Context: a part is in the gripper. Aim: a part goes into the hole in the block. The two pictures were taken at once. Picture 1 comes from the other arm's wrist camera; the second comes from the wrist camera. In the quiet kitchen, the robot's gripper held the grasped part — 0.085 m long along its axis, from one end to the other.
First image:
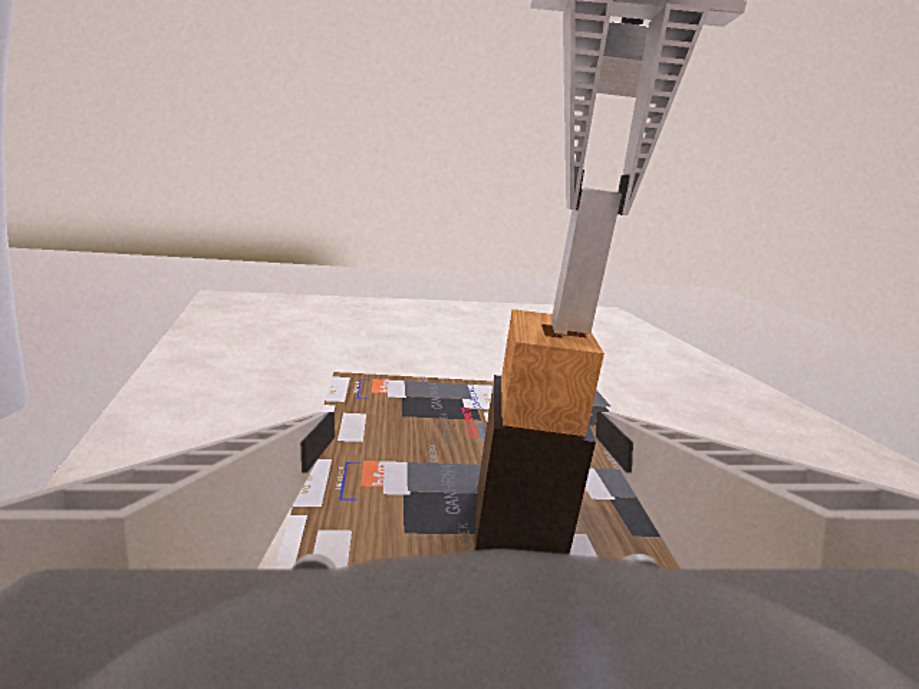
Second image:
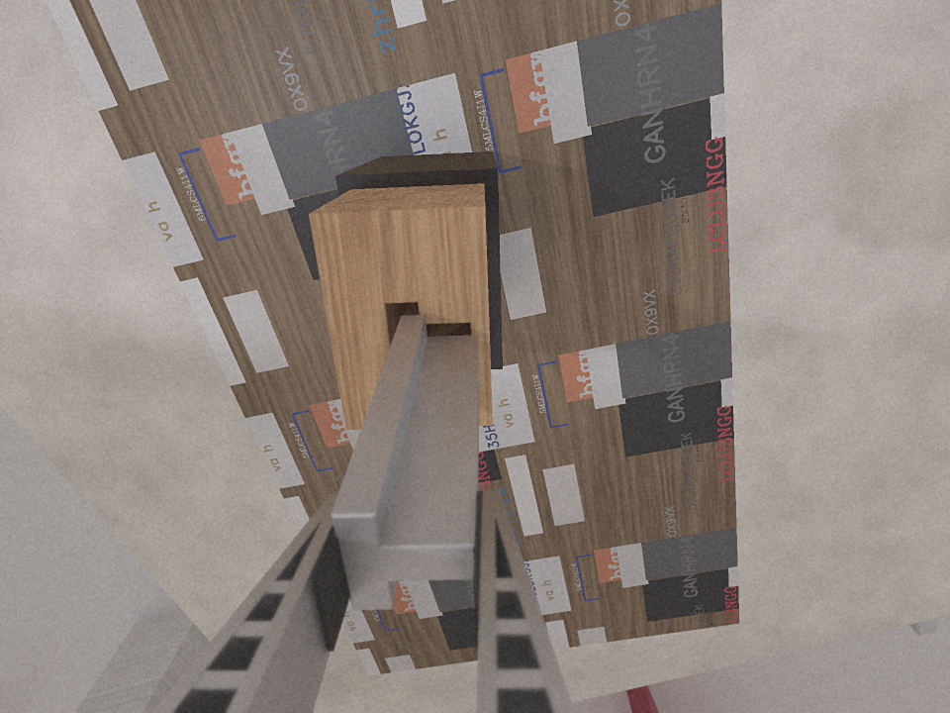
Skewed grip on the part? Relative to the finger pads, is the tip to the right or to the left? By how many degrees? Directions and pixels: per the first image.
1° left
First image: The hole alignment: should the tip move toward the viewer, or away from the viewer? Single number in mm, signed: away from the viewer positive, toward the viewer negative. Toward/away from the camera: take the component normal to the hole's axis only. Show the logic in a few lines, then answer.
The first image: tip at [571, 329], hole at [563, 332]
The second image: tip at [442, 347], hole at [430, 341]
Let g be the gap along the axis, d the offset away from the first image's camera, and s the offset to the right in the first image
s ≈ 4.0 mm
In the first image it looks 2.4 mm out along the axis: 0.96 g + 0.28 d = 2.4
In the second image it looks 1.2 mm out along the axis: 0.4 g - 0.91 d - 0.09 s = 1.2
Solving: g = 2.7 mm, d = -0.5 mm
Answer: 0.5
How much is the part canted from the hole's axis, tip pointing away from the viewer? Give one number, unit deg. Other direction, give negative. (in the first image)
2
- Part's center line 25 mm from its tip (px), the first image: [578, 291]
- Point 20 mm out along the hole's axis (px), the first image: [569, 301]
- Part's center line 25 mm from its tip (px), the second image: [435, 388]
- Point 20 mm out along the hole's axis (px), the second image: [424, 368]
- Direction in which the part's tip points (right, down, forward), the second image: [0.01, -0.46, 0.89]
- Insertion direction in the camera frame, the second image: [0.01, -0.42, 0.91]
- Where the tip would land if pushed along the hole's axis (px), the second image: [442, 344]
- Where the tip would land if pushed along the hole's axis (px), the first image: [570, 333]
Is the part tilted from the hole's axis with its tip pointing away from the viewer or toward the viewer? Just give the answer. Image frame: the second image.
Toward
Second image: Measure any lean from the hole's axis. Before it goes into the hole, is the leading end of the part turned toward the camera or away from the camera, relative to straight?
toward
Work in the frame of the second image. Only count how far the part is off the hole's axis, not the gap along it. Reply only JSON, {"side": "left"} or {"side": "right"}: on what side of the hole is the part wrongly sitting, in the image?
{"side": "right"}
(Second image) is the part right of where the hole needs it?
yes
